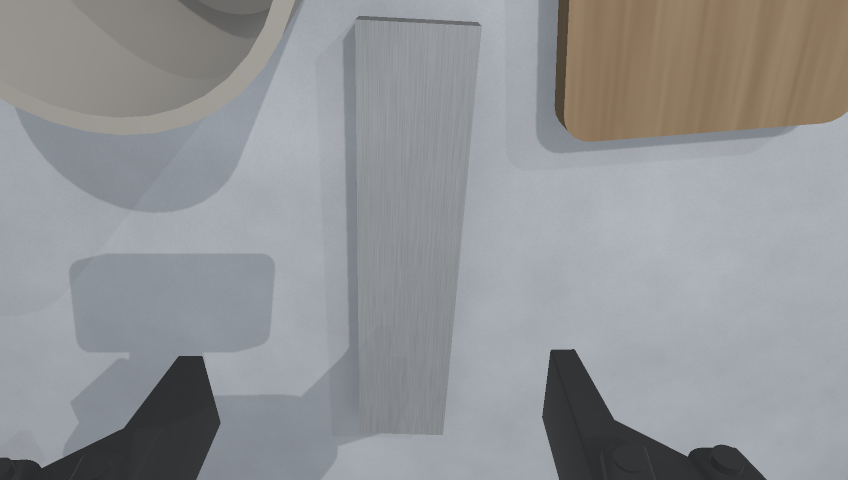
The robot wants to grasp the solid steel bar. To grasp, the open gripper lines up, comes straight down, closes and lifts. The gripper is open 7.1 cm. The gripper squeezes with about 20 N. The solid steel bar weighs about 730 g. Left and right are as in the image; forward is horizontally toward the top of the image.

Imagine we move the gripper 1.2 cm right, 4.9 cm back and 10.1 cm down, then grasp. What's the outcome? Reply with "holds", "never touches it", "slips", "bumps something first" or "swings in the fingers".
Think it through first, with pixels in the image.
Open fingertips: (345, 305) and (512, 302)
Their height above the table: 0.7 cm
Way in: clear.
The fingers overlap it by 0.6 cm from their tips.
Width at the pads: 4.0 cm
Once gripped, the pads press on it head-on.
Weight: about 730 g
Center of mass: (408, 262), 2.0 cm horizontally from the middle of where it's gripped
The pads can hold that.
Answer: holds
